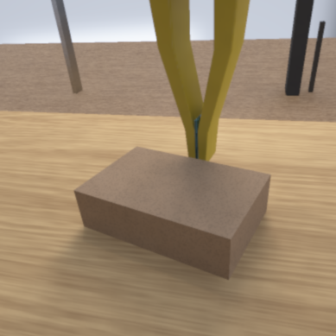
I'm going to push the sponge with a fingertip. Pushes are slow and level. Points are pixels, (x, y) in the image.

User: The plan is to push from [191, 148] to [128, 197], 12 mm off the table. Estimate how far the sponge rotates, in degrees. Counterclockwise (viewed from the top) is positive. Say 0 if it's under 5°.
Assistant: 41
